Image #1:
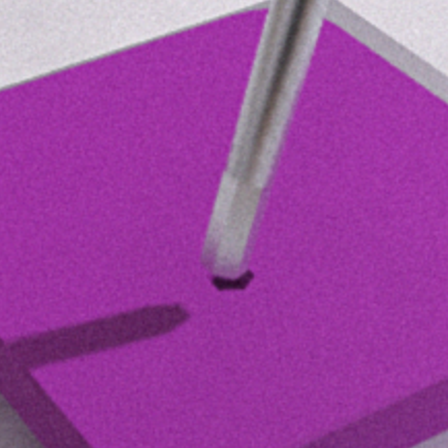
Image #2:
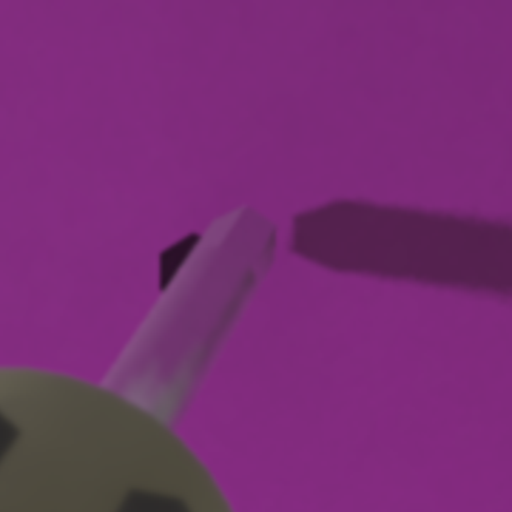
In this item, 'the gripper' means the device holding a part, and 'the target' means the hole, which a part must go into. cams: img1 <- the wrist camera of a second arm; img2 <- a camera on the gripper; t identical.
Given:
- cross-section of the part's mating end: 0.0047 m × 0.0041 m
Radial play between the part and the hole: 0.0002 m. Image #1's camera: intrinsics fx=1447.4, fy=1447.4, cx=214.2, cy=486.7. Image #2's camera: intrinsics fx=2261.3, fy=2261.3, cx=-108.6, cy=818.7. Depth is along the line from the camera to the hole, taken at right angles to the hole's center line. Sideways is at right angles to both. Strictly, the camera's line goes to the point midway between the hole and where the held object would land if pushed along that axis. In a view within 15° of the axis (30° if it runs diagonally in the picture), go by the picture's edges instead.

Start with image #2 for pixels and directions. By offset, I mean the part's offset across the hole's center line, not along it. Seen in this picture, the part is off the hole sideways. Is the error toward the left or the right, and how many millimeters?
Toward the right, 3.8 mm
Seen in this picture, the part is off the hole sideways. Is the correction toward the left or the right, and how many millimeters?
Toward the left, 3.8 mm
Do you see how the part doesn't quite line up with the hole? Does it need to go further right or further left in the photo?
It needs to go further left.
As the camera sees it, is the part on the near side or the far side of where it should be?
the near side
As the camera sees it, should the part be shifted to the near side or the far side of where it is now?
the far side
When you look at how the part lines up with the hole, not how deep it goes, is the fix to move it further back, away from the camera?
Yes
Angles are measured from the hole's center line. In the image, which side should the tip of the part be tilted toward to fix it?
Left
